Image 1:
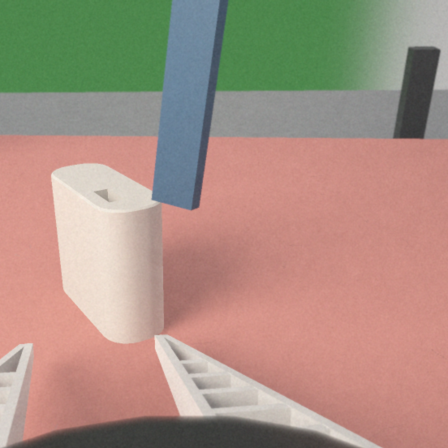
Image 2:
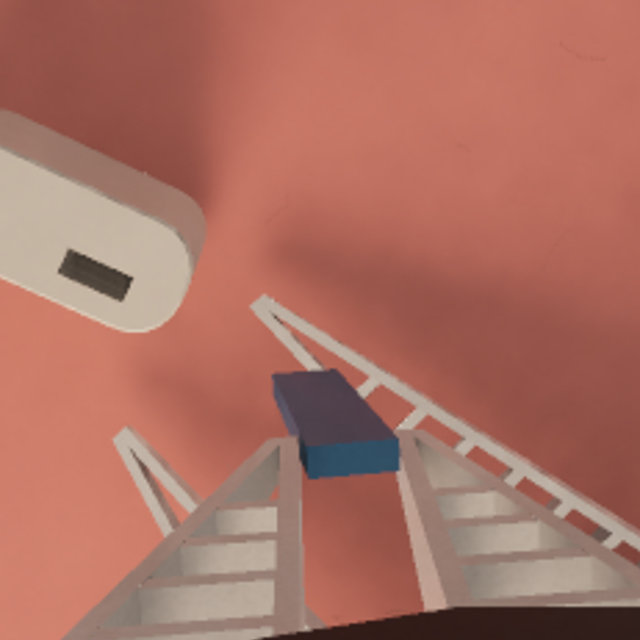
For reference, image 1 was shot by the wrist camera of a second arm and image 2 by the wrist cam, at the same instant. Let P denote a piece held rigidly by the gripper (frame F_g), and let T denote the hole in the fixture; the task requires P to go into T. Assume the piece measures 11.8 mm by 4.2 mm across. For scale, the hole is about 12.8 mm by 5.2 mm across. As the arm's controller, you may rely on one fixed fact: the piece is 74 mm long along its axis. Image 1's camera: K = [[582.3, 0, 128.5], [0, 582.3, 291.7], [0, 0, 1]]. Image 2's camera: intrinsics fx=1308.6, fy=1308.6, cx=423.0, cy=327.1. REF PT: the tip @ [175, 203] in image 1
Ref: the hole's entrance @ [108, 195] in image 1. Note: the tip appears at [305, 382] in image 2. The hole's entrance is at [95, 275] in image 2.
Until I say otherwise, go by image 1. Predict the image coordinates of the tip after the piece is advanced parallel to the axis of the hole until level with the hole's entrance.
[175, 238]
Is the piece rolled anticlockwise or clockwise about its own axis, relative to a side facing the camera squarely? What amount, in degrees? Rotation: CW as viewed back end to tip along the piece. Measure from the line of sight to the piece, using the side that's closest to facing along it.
29 degrees clockwise
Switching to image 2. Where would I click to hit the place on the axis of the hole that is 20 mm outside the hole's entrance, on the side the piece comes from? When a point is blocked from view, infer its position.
[79, 296]
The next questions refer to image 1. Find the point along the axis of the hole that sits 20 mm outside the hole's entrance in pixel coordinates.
[104, 132]
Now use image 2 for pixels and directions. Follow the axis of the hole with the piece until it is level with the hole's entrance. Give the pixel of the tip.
[304, 369]
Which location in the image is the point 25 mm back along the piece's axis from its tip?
[317, 402]
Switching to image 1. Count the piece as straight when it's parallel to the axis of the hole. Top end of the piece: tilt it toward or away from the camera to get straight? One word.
toward
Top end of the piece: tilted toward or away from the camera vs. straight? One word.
away
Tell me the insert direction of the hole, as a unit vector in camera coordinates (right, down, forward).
[0.04, 0.88, 0.47]
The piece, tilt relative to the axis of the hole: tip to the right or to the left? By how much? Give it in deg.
7 degrees left
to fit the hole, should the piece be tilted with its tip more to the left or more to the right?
right
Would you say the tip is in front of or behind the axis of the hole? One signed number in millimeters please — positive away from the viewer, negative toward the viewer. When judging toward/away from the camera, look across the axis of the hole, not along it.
-38
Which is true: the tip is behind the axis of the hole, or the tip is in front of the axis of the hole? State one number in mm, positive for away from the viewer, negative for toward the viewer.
-38
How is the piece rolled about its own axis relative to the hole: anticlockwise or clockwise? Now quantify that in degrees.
29 degrees anticlockwise
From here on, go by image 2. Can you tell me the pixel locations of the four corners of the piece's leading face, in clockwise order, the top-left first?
[271, 373], [336, 368], [337, 391], [273, 396]
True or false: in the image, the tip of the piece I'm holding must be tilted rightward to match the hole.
True
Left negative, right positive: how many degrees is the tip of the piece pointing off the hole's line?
-4°
